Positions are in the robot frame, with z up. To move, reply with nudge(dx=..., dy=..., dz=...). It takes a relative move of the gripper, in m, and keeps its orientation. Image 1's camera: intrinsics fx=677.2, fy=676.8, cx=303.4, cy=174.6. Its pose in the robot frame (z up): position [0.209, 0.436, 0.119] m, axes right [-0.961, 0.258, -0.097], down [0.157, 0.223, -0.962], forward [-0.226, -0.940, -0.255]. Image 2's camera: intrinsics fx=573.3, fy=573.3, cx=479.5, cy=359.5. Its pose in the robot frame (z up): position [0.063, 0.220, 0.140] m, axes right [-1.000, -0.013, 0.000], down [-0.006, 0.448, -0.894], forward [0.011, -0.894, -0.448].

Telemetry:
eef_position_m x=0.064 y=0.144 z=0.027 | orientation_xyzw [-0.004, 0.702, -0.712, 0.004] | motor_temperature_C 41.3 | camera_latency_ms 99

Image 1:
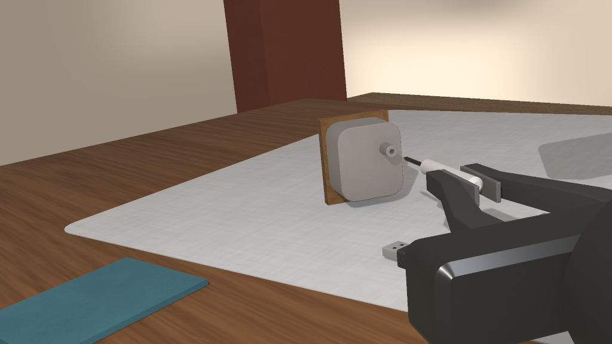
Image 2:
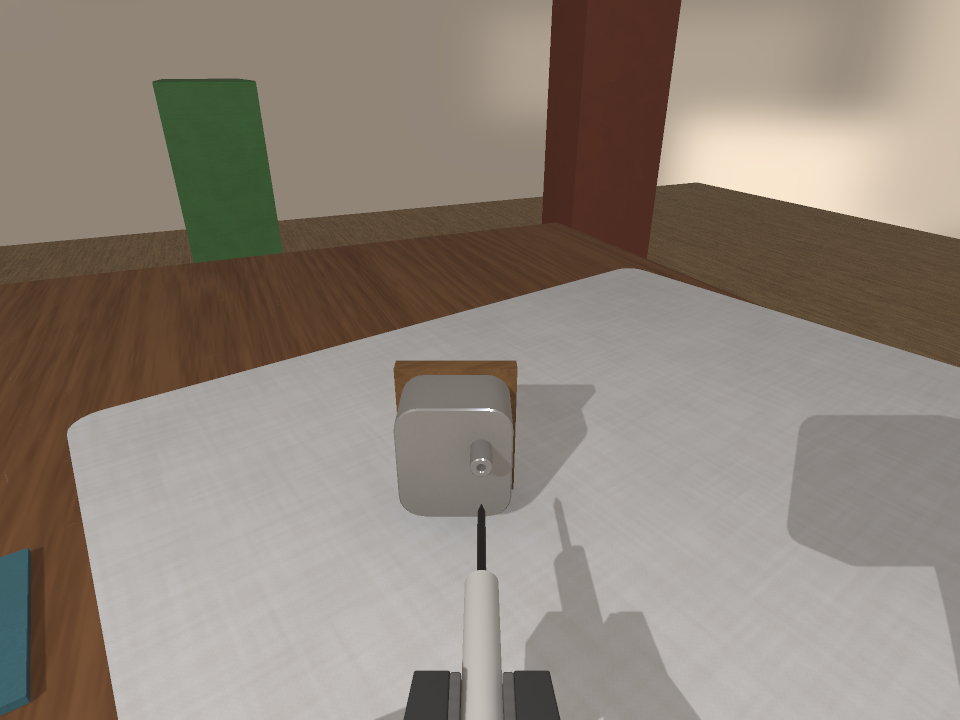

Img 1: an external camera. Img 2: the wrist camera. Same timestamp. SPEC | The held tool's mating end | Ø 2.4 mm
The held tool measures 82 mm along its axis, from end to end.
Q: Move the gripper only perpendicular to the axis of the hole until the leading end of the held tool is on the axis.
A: nudge(dx=0.000, dy=0.000, dz=0.000)
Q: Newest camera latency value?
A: 99 ms
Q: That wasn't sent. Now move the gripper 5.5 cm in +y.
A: nudge(dx=0.000, dy=0.055, dz=0.000)
